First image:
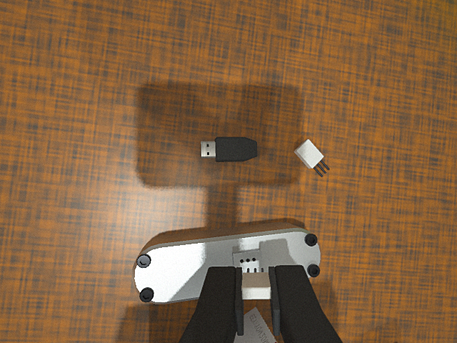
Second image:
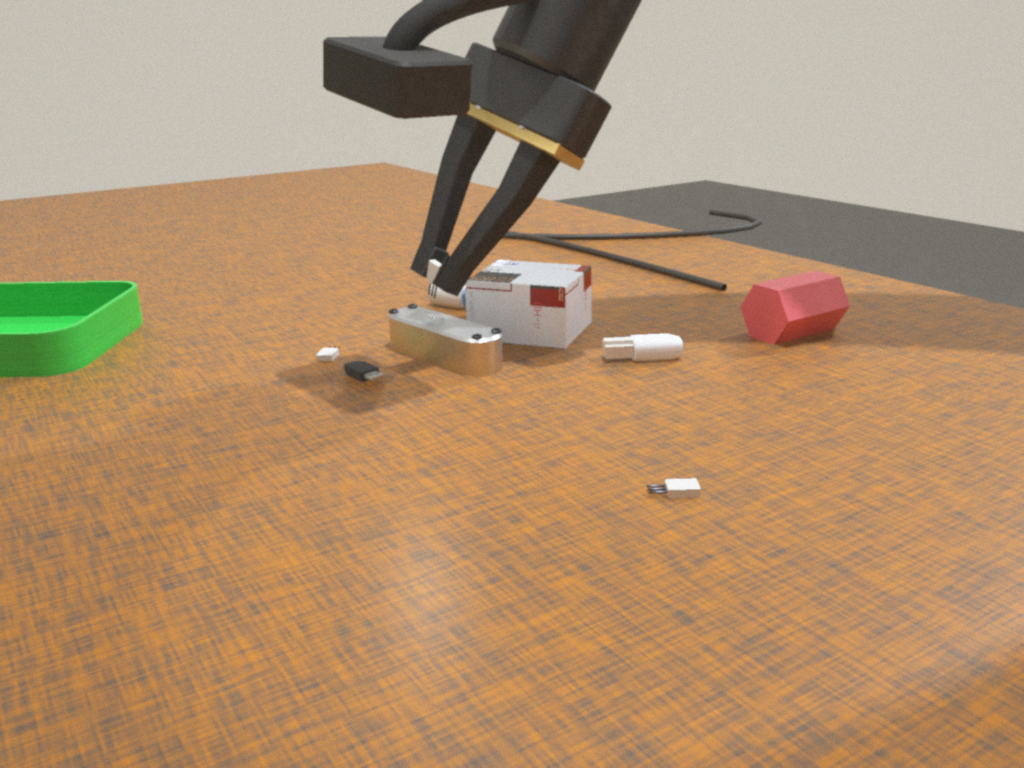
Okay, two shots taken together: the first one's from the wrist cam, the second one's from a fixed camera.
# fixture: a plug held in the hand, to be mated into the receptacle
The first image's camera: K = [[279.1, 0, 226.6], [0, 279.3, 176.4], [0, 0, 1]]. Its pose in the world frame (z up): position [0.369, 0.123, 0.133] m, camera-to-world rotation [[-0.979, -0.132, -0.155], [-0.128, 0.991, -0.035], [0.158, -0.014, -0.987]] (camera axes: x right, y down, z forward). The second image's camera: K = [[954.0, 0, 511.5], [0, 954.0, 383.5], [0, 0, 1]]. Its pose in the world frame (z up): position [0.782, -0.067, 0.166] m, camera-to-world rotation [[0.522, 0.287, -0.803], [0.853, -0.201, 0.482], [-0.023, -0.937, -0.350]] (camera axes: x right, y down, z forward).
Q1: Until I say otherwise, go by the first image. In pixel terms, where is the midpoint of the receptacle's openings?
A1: (248, 260)

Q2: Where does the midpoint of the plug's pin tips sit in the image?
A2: (255, 269)

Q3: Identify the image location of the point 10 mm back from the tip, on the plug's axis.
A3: (255, 280)

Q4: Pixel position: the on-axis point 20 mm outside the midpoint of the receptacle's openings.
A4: (261, 277)

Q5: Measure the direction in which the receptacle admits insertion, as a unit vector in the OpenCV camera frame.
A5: [-0.16, 0.01, 0.99]

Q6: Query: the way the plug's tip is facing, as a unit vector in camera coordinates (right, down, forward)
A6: [0.08, -0.05, 1.00]

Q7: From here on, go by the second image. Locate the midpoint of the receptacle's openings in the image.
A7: (432, 316)

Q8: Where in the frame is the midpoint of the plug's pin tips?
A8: (431, 296)

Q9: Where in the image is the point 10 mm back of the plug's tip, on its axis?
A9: (434, 279)

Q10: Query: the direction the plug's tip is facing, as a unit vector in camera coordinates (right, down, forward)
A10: [-0.18, 0.86, 0.47]

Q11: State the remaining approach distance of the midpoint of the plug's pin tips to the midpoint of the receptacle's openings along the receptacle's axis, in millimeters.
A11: 11 mm

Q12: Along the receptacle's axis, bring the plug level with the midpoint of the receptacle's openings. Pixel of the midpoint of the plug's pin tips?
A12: (432, 316)

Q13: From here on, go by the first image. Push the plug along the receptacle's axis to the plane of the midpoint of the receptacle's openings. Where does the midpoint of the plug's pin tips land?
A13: (248, 260)

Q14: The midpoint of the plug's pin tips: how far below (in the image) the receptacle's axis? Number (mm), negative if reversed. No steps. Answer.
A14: 0

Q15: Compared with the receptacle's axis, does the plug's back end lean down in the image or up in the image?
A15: down

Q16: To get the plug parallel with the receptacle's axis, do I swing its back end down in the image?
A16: no
